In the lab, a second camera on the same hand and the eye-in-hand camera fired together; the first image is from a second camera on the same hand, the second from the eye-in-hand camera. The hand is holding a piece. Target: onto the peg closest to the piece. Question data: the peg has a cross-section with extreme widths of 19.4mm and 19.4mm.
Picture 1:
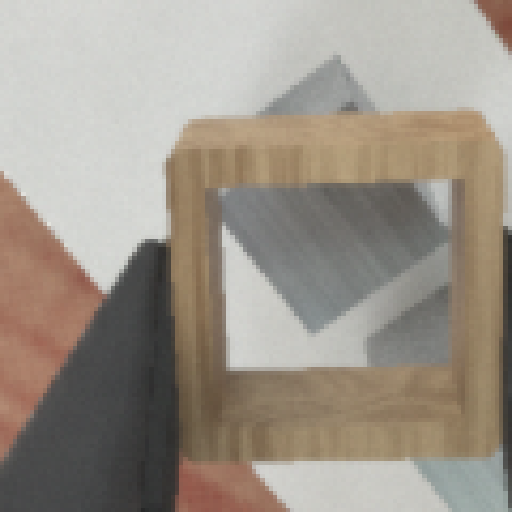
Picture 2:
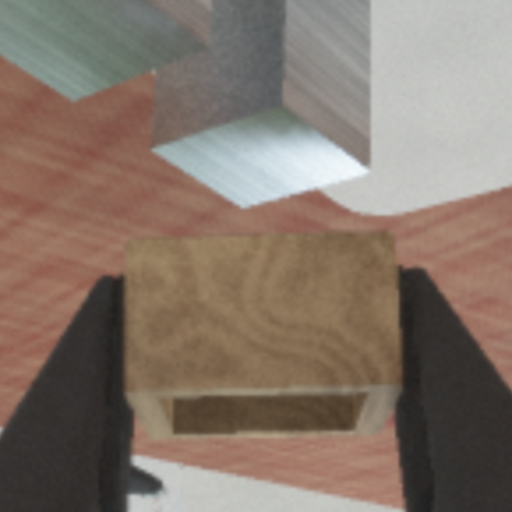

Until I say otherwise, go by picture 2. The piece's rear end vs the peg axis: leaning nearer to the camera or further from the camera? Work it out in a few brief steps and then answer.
Leading end at (260, 275)
10 mm back along its center line: (261, 355)
If it were straight, that would be at (257, 353)
The difference has a component of 2.0 px further from the camera
At about 2.67 px/mm, that's 2.0 / 2.67 = 0.7 mm
Its rear end leans asin(0.7 / 10) = 4° that way, so its leading end points nearer to the camera
Answer: Further
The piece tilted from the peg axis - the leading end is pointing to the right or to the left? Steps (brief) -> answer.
Leading end at (260, 275)
10 mm back along its center line: (261, 355)
If it were straight, that would be at (257, 353)
The difference has a component of 4.8 px to the right
At about 8.46 px/mm, that's 4.8 / 8.46 = 0.6 mm
Its rear end leans asin(0.6 / 10) = 3° that way, so its leading end points to the left
Answer: Left
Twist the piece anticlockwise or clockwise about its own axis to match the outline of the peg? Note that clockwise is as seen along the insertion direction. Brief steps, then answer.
Across its leading end, its midline runs from (137, 278) to (384, 271)
Matched to the peg, that would run from (165, 298) to (367, 249)
So it's rolled about 35° clockwise
Answer: Anticlockwise
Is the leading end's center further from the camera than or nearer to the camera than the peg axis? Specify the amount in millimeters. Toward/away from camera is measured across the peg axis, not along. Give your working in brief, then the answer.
Picture 2: leading end at (260, 275), peg at (261, 161)
Picture 1: leading end at (336, 260), peg at (331, 222)
Let g be the gap along the axis, d the offset away from picture 2's camera, and s the offset to the right in picture 2
s ≈ 0.4 mm
In picture 2 it looks 13.5 mm out along the axis: 0.89 g + 0.46 d = 13.5
In picture 1 it looks 3.9 mm out along the axis: 0.3 g - 0.94 d - 0.18 s = 3.9
Solving: g = 14.9 mm, d = 0.5 mm
Answer: Further, 0.5 mm
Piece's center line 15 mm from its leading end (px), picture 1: (337, 302)
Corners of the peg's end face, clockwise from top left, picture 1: (208, 205), (351, 99), (453, 238), (312, 336)
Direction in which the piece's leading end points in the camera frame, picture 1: [0.05, -0.34, 0.94]
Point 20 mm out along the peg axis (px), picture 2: (255, 313)
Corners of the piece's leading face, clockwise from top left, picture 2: (123, 237), (396, 228), (373, 306), (149, 312)
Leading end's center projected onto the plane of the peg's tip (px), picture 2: (264, 163)
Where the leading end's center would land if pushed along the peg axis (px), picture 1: (327, 216)
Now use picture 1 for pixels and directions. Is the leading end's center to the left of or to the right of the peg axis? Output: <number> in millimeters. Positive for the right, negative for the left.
-0.3
